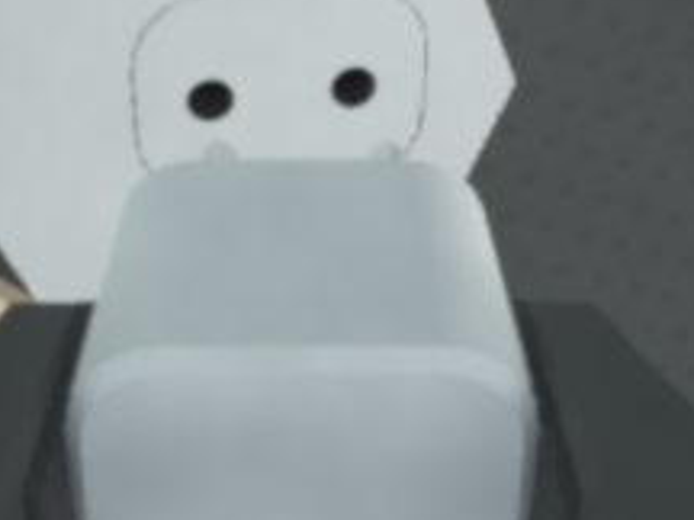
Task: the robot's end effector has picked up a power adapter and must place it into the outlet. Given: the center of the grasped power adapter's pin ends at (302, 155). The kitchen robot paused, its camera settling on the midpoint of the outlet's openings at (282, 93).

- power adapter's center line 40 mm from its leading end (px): (302, 446)
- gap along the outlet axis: 16.5 mm
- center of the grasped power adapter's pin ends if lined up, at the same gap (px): (305, 167)
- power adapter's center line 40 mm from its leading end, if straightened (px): (391, 447)
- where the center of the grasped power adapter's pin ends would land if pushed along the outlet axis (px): (279, 83)

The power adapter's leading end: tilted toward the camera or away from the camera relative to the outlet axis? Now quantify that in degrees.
away, 3.6°

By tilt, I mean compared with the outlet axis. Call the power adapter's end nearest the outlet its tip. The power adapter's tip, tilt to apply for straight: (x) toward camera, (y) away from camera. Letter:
x

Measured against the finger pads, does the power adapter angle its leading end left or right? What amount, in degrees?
0.0°

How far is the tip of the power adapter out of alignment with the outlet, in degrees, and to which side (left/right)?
9.5 degrees, right

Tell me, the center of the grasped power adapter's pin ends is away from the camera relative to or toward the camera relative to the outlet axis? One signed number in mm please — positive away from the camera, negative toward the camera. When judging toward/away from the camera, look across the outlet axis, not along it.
-1.7

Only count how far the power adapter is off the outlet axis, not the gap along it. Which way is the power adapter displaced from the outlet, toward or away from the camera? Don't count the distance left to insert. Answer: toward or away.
toward

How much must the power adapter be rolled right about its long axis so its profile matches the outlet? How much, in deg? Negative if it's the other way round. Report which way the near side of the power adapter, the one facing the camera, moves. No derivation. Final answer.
0.0
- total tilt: 10.1°
